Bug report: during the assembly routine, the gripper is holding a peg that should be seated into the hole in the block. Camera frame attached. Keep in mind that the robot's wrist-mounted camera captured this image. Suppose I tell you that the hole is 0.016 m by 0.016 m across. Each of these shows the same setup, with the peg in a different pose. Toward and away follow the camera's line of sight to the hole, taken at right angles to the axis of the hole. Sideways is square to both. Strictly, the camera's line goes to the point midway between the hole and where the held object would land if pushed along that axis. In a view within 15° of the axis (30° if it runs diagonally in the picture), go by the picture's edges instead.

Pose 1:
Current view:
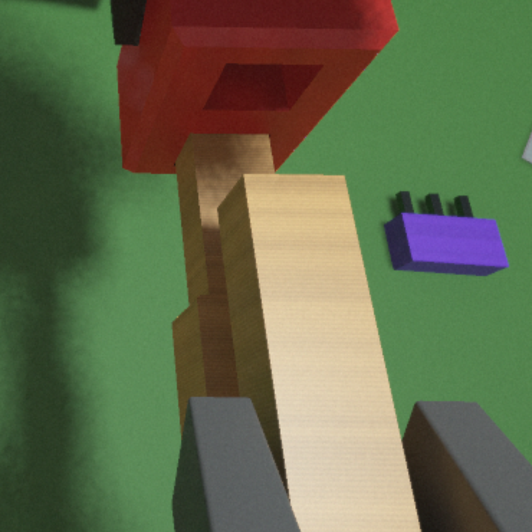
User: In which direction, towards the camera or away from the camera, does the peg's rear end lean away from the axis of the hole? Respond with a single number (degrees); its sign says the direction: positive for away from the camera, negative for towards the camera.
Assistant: 0.0
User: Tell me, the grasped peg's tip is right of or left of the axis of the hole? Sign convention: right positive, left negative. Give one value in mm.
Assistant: 0.0
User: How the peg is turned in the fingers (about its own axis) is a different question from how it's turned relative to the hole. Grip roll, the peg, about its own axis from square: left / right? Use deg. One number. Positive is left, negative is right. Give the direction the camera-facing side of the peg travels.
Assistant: 0.0
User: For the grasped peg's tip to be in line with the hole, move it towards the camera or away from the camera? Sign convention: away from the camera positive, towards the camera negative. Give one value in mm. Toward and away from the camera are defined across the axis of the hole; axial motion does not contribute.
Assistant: 0.0
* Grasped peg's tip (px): (276,192)
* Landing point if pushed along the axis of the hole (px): (259,88)

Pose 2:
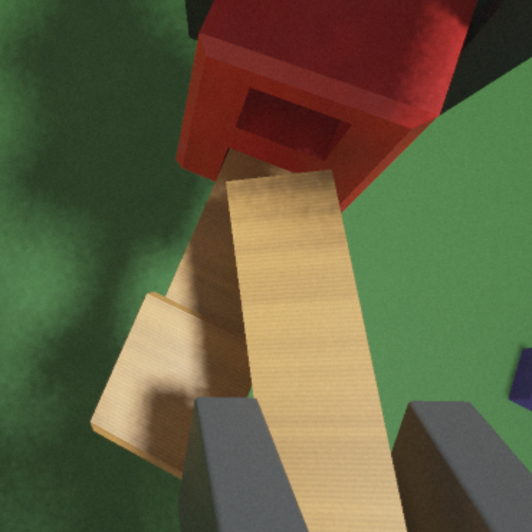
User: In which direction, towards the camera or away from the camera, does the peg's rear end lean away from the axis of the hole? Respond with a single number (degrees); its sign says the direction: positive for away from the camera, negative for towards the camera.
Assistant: -1.8
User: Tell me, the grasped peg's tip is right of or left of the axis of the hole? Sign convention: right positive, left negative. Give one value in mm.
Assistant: 2.5
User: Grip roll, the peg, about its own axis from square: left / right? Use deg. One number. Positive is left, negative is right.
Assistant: 20.7
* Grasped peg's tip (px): (279,192)
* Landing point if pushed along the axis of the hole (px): (303,131)

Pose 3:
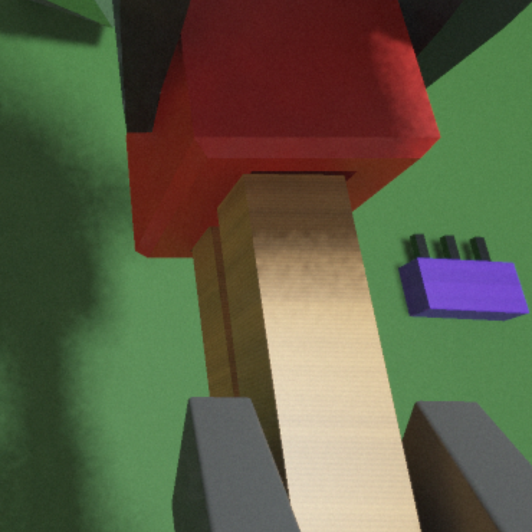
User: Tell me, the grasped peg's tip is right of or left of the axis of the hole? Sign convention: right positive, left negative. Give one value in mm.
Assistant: -1.5
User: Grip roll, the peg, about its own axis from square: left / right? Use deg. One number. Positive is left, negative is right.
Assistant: 0.0
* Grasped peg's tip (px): (276,192)
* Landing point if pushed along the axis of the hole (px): (276,191)

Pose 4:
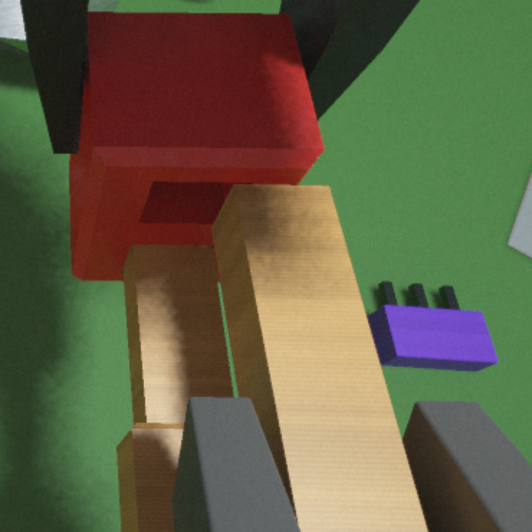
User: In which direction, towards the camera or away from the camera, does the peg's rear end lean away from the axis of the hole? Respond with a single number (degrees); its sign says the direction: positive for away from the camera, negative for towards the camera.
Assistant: -3.6
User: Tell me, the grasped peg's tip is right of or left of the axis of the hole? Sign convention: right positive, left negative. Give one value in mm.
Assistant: 11.9
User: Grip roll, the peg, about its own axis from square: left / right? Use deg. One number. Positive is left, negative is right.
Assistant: 0.0
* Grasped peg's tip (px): (267,208)
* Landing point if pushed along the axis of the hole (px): (266,204)

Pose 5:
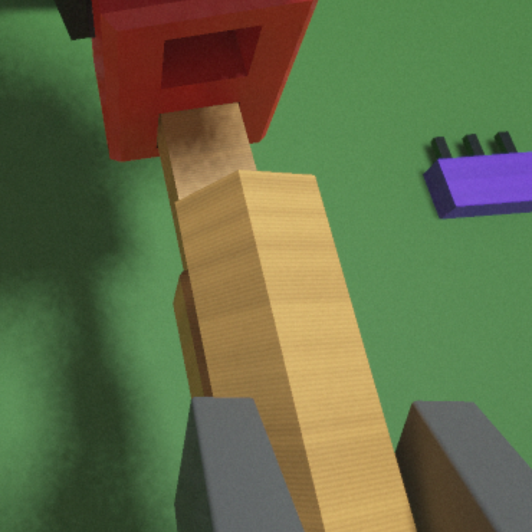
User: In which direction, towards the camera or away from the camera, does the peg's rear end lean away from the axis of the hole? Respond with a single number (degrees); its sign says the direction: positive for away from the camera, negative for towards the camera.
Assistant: 4.9
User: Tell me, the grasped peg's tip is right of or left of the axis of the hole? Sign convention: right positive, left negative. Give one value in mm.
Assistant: 0.0
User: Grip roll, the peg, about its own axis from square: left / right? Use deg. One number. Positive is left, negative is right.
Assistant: -24.4
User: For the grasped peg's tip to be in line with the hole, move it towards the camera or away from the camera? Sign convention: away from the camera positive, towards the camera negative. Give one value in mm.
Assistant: 0.1
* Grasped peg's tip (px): (242,189)
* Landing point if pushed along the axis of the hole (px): (208,58)

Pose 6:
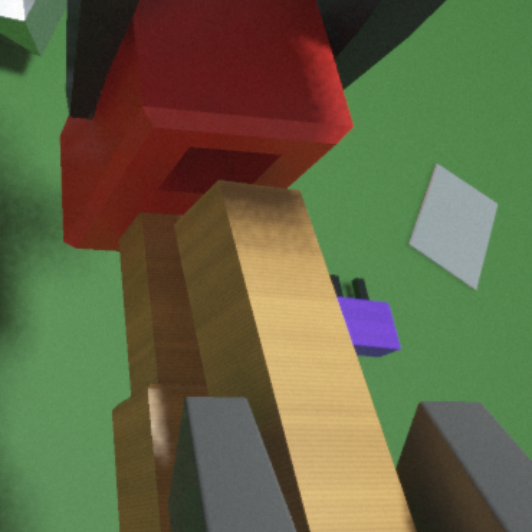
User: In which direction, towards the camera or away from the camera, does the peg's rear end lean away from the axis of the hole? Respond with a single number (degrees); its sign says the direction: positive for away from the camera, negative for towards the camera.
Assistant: -3.2
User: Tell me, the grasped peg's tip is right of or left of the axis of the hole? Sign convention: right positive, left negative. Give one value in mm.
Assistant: 2.0
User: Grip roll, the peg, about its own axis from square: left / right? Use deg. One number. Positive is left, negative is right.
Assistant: -16.6
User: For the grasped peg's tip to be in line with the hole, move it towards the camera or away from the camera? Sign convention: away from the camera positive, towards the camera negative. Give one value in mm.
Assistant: -0.9
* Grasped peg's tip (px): (234,208)
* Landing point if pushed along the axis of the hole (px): (228,173)

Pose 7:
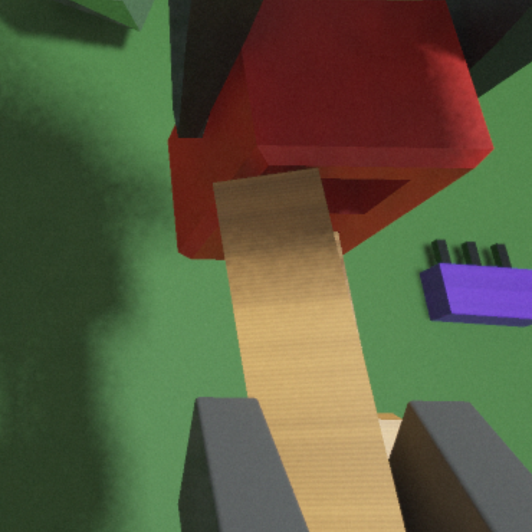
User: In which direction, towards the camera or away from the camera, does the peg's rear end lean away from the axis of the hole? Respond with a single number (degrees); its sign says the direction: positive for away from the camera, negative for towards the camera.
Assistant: 1.8
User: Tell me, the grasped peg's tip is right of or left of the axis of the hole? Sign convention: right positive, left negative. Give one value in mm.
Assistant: -10.8
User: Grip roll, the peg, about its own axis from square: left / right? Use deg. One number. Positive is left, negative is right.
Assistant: 19.4
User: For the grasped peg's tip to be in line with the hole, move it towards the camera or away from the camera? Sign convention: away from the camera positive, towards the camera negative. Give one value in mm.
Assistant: 9.7
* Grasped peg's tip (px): (265,191)
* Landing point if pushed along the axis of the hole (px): (264,185)
